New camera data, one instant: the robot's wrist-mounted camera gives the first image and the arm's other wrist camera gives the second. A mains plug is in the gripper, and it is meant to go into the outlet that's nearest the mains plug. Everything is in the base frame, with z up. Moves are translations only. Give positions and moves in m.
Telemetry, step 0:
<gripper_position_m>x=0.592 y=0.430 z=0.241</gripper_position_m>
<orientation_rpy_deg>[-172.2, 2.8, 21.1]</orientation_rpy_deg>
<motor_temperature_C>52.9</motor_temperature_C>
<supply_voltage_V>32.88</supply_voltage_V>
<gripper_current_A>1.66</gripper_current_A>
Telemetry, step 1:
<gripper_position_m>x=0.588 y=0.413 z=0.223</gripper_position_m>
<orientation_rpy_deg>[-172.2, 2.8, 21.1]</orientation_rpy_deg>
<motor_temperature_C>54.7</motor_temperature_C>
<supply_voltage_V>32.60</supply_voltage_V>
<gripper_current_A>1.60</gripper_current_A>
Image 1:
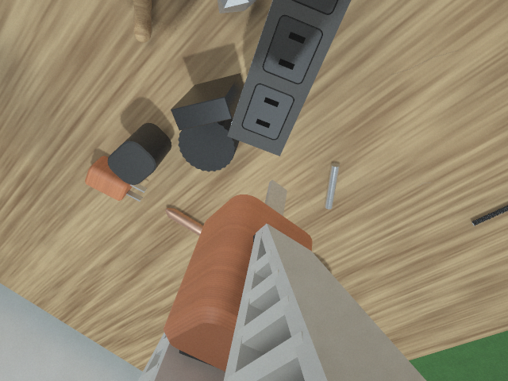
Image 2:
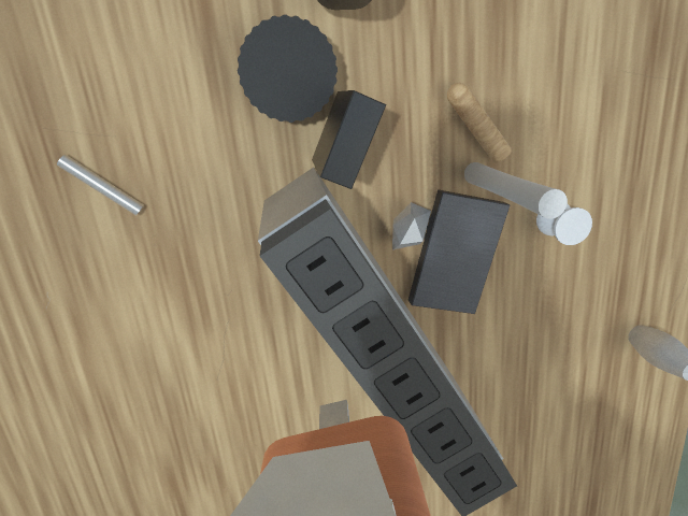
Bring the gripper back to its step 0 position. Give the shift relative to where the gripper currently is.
x=0.004 y=0.017 z=0.018
